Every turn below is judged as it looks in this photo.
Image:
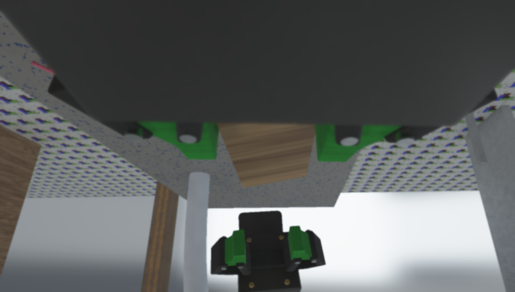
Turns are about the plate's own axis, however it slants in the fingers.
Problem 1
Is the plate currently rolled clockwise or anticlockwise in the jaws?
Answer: anticlockwise
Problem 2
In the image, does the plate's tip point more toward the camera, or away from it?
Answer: away
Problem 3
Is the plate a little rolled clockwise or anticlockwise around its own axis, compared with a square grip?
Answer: anticlockwise
